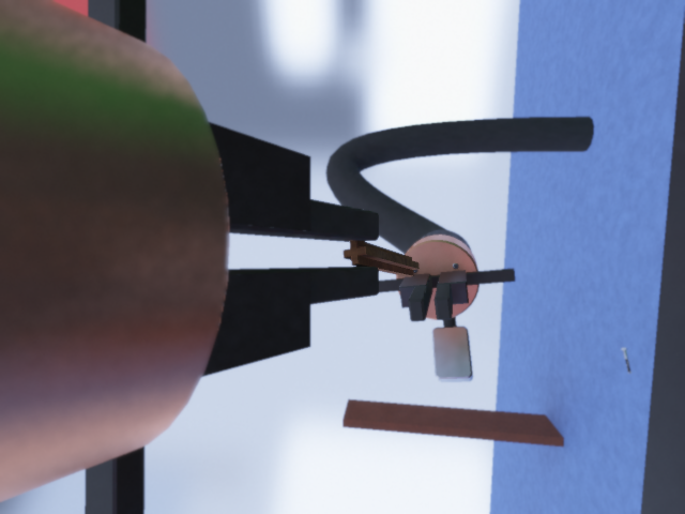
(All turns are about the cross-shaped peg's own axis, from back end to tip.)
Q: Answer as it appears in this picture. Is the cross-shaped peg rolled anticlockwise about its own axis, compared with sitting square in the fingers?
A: yes
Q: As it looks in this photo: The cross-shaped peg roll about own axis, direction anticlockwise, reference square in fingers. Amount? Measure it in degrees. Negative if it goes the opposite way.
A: 9
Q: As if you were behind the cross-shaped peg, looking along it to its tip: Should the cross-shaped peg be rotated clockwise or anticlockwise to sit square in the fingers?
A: clockwise
